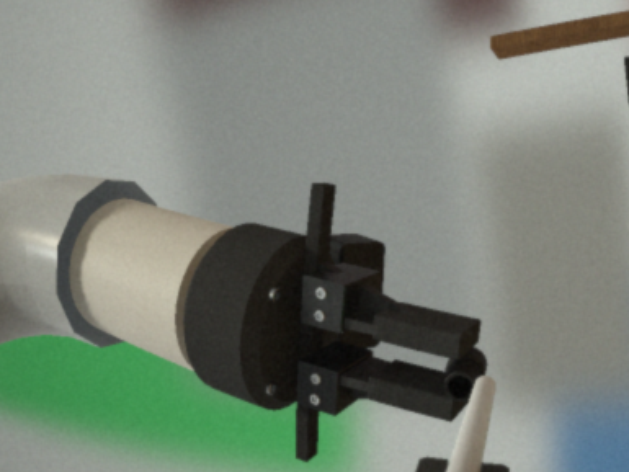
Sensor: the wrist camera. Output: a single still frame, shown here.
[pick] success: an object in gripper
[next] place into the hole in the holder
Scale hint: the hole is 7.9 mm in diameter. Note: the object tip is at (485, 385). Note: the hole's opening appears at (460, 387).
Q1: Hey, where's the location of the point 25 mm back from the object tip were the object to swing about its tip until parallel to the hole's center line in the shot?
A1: (478, 419)
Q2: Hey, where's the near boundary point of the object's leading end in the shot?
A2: (488, 376)
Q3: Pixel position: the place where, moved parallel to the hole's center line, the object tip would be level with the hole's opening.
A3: (487, 376)
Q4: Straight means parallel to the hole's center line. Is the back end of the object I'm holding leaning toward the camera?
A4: Yes.
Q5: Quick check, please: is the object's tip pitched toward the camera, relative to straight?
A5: No
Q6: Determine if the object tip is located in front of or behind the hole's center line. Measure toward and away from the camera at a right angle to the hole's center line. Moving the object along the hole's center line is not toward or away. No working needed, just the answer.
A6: In front
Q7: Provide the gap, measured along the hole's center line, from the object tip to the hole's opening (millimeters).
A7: 8
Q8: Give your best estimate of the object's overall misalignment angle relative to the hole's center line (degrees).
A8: 7
